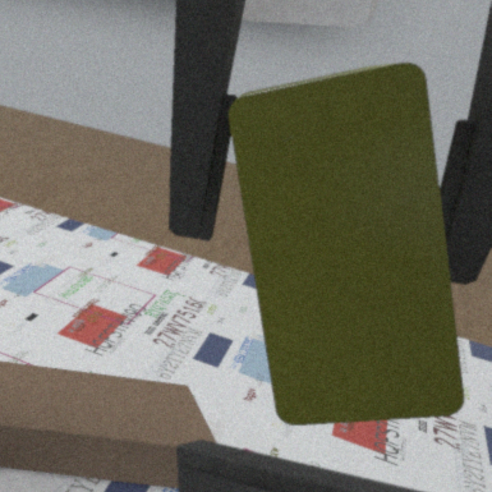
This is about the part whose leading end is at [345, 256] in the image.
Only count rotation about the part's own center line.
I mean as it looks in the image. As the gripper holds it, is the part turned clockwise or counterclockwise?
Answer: Counterclockwise
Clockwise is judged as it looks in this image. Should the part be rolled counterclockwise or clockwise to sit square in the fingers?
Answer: Clockwise
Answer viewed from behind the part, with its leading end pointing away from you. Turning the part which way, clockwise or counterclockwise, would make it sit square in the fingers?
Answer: Counterclockwise
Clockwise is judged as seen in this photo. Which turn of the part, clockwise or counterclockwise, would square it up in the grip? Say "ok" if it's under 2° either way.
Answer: Clockwise
